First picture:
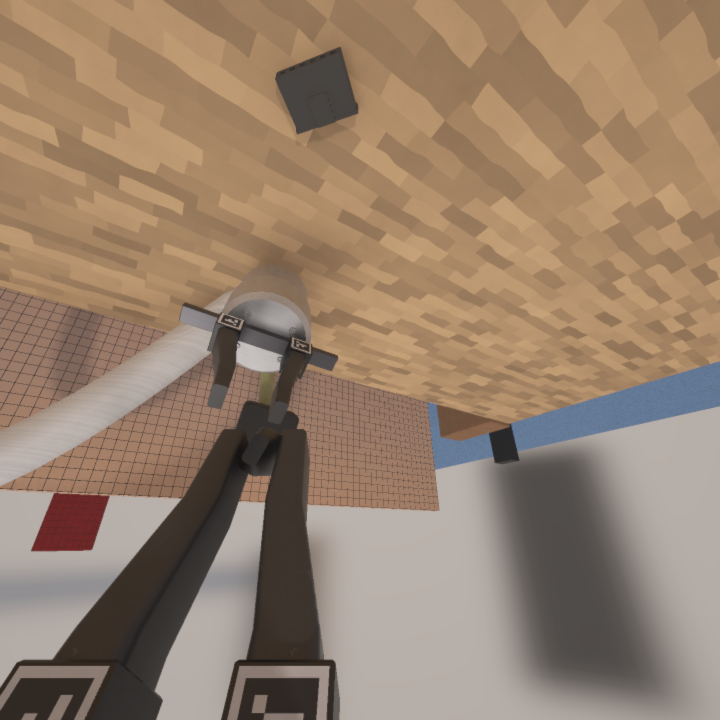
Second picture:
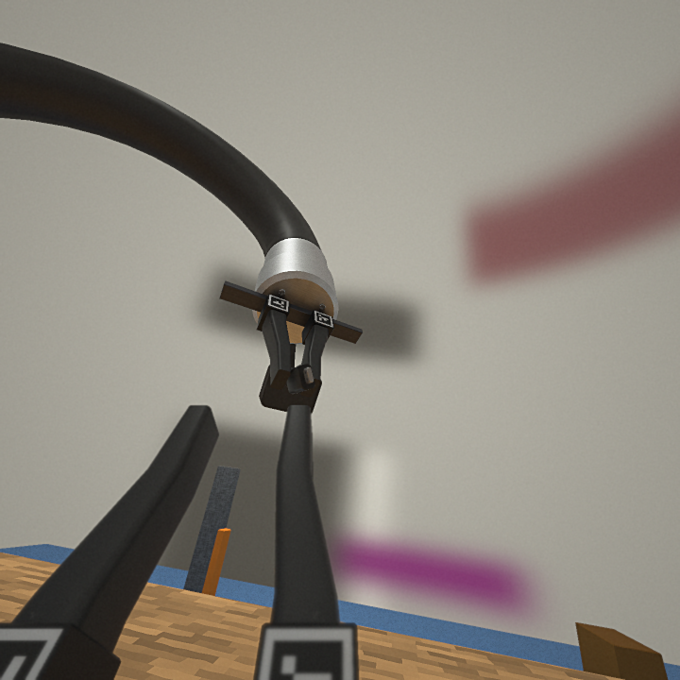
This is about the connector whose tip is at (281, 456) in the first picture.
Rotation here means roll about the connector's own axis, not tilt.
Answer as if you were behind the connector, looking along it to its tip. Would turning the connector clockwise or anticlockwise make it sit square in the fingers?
Anticlockwise

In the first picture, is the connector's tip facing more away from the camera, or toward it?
Away
